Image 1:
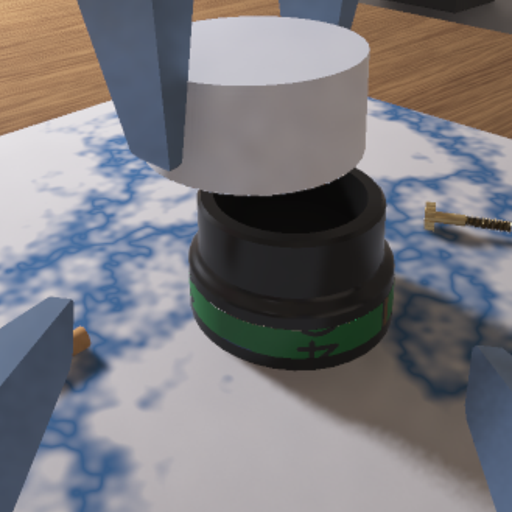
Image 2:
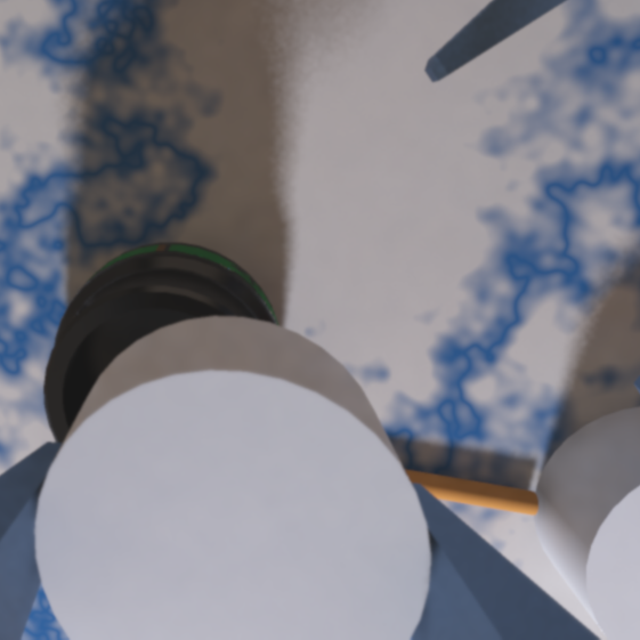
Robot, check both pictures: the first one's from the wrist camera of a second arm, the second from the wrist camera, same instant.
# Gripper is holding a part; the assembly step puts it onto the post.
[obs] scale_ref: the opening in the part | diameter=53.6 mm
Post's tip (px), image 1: [289, 191]
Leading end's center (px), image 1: [251, 141]
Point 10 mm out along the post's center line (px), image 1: [289, 159]
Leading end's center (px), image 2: [226, 464]
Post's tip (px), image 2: [157, 402]
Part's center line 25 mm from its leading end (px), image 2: [225, 553]
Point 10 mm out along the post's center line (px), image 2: [152, 423]
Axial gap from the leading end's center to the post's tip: 21 mm
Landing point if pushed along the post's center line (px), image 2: [226, 414]
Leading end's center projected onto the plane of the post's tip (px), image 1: [252, 211]
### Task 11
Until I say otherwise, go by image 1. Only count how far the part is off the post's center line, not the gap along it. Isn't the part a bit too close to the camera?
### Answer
Yes
